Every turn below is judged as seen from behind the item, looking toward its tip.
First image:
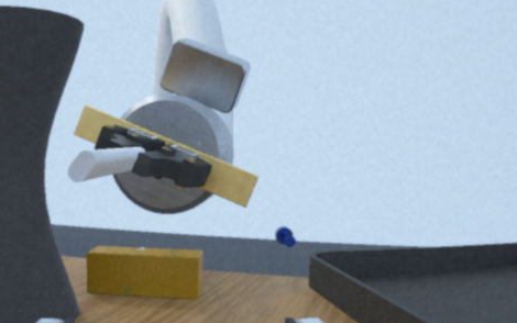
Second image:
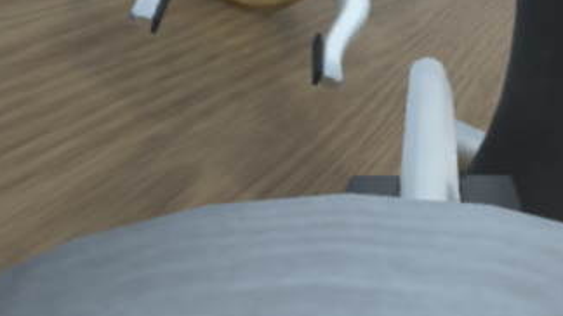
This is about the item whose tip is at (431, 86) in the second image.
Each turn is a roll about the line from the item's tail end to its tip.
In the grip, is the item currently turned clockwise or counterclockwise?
counterclockwise
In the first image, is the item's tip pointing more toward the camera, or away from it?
toward
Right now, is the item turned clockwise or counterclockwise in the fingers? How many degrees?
counterclockwise, 18 degrees
